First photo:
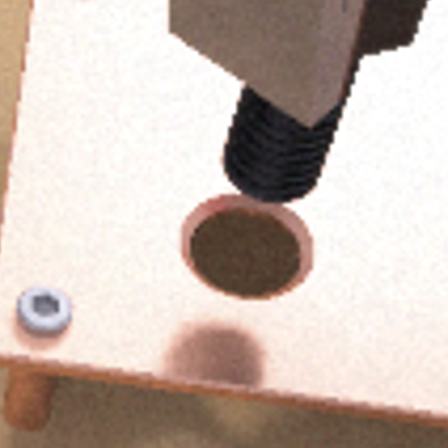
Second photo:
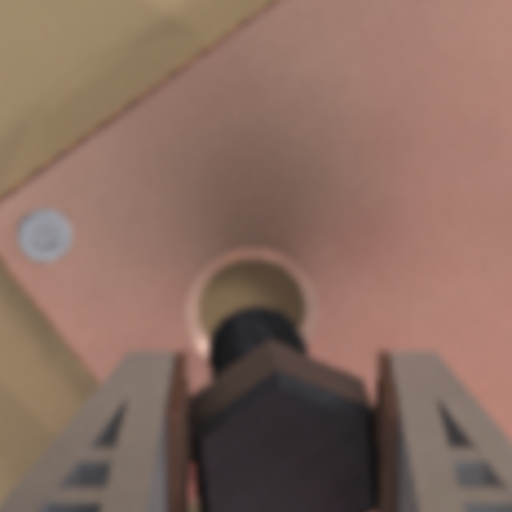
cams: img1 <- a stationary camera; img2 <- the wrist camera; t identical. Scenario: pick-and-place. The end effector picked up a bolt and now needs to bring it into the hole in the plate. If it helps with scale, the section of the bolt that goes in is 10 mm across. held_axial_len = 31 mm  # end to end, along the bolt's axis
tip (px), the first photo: (270, 167)
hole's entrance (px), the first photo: (247, 245)
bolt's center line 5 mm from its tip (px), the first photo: (281, 132)
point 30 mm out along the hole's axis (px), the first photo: (301, 37)
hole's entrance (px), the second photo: (252, 312)
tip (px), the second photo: (256, 351)
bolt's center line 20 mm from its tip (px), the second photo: (275, 425)
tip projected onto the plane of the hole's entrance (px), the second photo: (252, 315)
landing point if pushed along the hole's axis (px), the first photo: (249, 247)
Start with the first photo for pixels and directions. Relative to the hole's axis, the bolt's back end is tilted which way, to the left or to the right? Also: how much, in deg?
3 degrees right
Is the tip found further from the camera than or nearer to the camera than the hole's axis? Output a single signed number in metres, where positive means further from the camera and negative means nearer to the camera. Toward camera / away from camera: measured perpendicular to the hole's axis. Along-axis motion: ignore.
0.000
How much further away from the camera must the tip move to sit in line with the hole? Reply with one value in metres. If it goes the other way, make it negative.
0.000
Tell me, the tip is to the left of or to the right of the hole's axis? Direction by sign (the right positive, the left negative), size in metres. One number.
0.000
